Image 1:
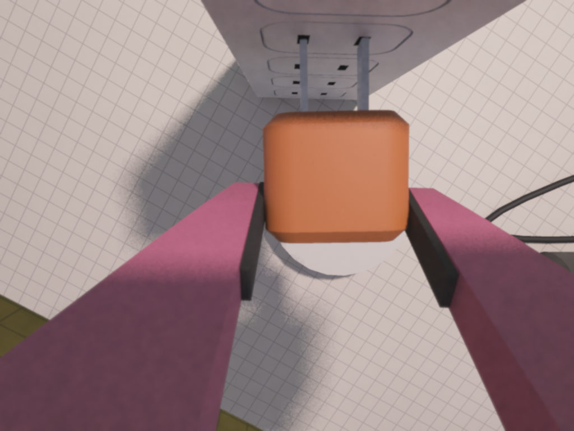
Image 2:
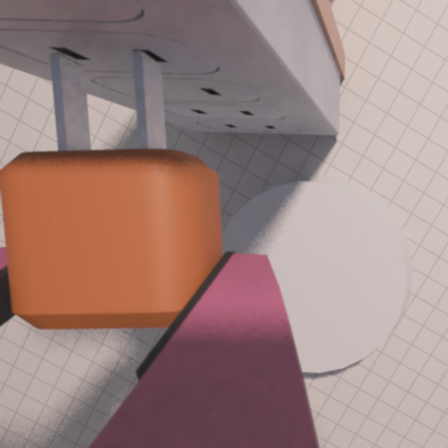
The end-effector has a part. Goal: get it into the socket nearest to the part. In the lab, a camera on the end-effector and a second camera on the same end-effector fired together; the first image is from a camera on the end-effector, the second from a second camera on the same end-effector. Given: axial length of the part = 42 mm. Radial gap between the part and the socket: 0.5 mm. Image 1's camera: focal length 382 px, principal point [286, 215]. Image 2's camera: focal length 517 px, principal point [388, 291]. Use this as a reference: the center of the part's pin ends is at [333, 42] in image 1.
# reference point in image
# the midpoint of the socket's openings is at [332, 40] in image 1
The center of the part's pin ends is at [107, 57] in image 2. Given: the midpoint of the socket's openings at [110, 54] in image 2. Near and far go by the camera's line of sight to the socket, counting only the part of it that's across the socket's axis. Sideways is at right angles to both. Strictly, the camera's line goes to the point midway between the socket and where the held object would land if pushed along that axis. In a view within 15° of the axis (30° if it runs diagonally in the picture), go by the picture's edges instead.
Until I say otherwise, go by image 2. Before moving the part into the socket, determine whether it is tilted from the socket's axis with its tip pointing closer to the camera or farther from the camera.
Farther
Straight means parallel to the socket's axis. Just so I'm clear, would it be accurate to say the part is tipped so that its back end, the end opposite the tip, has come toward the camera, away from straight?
Yes
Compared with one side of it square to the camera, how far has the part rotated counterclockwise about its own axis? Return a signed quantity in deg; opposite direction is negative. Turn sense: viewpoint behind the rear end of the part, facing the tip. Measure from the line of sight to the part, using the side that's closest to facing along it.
29
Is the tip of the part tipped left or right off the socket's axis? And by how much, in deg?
0°
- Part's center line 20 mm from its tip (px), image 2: [116, 186]
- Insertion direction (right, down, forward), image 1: [0.03, -0.98, -0.18]
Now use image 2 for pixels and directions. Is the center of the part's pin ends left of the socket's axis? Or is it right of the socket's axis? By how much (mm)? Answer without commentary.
0.6 mm left
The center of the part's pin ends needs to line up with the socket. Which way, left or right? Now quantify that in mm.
0.6 mm right
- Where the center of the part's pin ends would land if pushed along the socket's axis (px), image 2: [106, 52]
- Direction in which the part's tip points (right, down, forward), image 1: [-0.02, -0.99, -0.11]
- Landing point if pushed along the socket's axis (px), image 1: [333, 39]
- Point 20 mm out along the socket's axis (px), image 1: [328, 135]
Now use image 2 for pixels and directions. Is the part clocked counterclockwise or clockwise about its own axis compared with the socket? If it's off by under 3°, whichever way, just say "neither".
neither
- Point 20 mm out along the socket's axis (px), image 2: [119, 183]
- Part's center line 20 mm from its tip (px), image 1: [333, 137]
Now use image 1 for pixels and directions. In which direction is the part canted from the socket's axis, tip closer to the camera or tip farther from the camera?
Farther
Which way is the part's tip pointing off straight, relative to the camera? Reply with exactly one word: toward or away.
away
